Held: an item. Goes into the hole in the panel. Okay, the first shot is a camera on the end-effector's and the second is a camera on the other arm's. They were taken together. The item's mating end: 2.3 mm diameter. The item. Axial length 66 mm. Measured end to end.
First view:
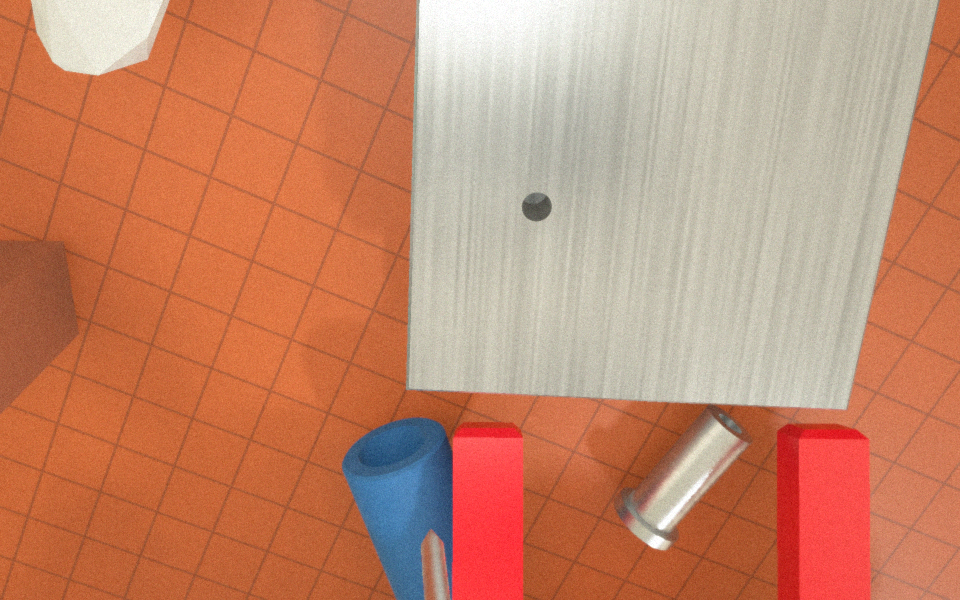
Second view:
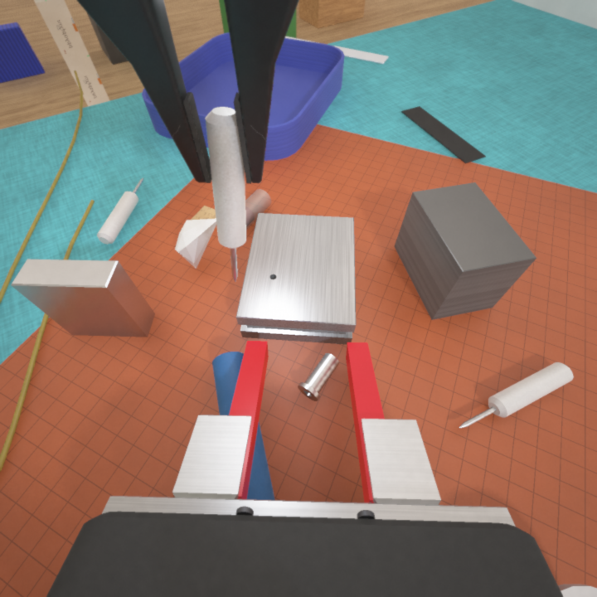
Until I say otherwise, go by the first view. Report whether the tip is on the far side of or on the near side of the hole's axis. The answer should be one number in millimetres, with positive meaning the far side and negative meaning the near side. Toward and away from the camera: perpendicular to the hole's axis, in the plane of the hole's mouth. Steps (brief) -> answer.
The first view: tip at (430, 530), hole at (536, 206)
The second view: tip at (235, 281), hole at (273, 276)
Let g be the gap along the axis, d the offset away from the first view's camera, and s the offset to the right in the first view
s ≈ -12.5 mm
In the first view it looks 30.3 mm out along the axis: 0.28 g + 0.94 d + 0.18 s = 30.3
In the second view it looks -0.3 mm out along the axis: 0.61 g - 0.78 d - 0.11 s = -0.3
Solving: g = 30.1 mm, d = 25.7 mm
=> +25.7
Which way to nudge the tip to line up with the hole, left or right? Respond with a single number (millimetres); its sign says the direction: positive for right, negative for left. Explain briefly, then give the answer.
Tip at (430, 530), hole at (536, 206)
Gap along the axis ≈ 29.9 mm
Pushed straight in, it lands at (441, 395)
Its miss has a component of 98.5 px left
Scale that way ≈ 7.86 px/mm
Offset = 98.5 / 7.86 = 12.5 mm
=> +12.5
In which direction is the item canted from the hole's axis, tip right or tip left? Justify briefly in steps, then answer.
Tip at (430, 530)
10 mm back along its center line: (435, 581)
If it were straight, that would be at (425, 595)
The difference has a component of 10.6 px right
At about 10.79 px/mm, that's 10.6 / 10.79 = 1.0 mm
Its rear end leans asin(1.0 / 10) = 6° that way, so its tip points left
=> Left
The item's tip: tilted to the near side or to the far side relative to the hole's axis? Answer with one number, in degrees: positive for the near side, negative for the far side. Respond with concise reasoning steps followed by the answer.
Tip at (430, 530)
10 mm back along its center line: (435, 581)
If it were straight, that would be at (425, 595)
The difference has a component of 12.7 px to the near side
At about 8.79 px/mm, that's 12.7 / 8.79 = 1.4 mm
Its rear end leans asin(1.4 / 10) = 8° that way, so its tip points to the far side
=> -8
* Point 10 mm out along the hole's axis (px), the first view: (541, 231)
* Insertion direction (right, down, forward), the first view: [0.00, -0.37, 0.93]
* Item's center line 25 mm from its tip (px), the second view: (232, 232)
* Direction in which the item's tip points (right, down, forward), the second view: [-0.09, 0.67, 0.74]
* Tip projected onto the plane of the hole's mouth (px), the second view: (245, 318)
